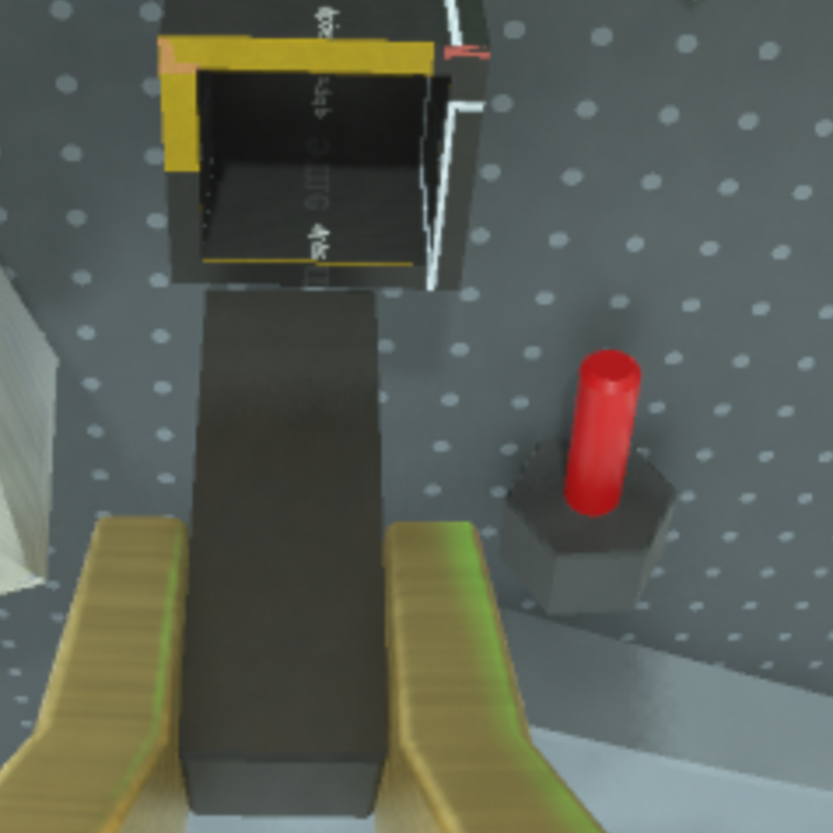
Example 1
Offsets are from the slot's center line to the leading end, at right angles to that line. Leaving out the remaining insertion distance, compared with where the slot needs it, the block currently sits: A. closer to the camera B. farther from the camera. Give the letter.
B
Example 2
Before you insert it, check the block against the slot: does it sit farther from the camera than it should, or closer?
Farther
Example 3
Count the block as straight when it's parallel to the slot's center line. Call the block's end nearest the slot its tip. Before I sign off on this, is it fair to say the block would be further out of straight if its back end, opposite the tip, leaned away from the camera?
Yes
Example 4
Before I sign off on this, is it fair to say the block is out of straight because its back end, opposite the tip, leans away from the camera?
Yes
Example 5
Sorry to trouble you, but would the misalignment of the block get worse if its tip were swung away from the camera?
No
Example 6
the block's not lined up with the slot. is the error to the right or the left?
to the left
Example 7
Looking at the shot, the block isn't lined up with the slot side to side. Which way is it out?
Left
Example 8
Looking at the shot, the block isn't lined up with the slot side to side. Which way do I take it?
Right
